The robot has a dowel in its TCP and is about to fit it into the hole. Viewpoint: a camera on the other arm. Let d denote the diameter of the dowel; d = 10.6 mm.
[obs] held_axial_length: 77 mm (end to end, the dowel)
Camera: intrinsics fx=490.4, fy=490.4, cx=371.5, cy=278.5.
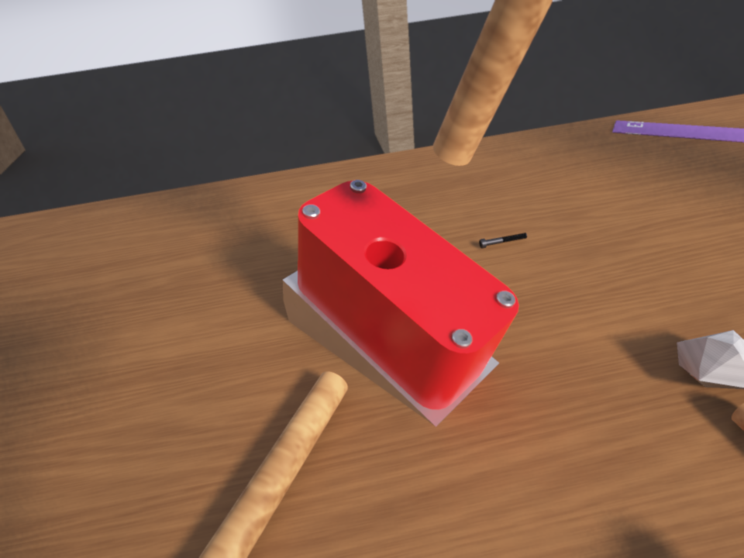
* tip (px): (452, 151)
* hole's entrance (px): (385, 253)
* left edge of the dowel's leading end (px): (433, 145)
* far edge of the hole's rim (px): (389, 239)
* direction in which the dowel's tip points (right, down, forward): [-0.25, 0.59, 0.77]
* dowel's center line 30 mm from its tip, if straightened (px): (486, 36)
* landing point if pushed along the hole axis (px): (422, 252)
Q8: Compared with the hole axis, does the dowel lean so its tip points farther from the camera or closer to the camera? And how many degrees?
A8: farther, 0.5°
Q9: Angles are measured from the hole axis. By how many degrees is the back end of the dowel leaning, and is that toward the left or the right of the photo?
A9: 7.6°, toward the right.
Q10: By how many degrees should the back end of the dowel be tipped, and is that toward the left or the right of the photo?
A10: 7.6°, toward the left.
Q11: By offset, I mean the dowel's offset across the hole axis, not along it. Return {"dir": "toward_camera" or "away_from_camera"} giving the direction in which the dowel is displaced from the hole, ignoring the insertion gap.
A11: {"dir": "away_from_camera"}
